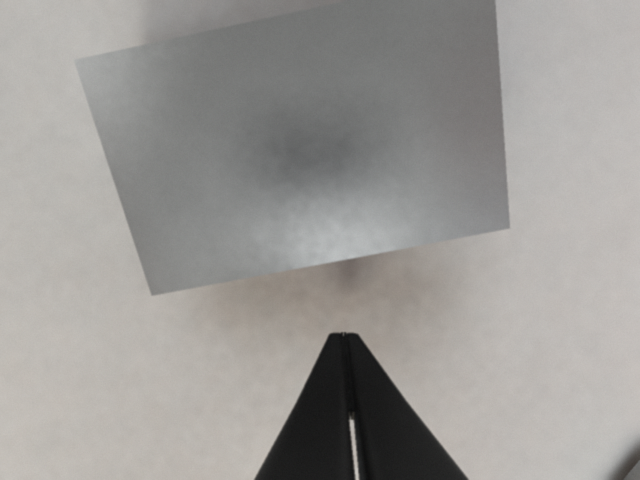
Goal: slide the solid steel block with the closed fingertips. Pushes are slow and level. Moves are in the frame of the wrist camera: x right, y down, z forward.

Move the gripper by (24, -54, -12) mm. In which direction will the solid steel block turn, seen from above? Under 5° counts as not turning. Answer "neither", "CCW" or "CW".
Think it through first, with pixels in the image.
The push goes from (343, 336) to (418, 182).
In the image, it goes mostly up.
The center of mass is at (306, 152).
The push's line passes right of the center of mass.
Pushing up, right of the center of mass, turns it counterclockwise.
Answer: CCW

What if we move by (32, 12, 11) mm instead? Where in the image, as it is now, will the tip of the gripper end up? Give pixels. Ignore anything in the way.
(420, 357)

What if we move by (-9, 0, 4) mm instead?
(317, 333)

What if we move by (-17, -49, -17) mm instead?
(291, 193)
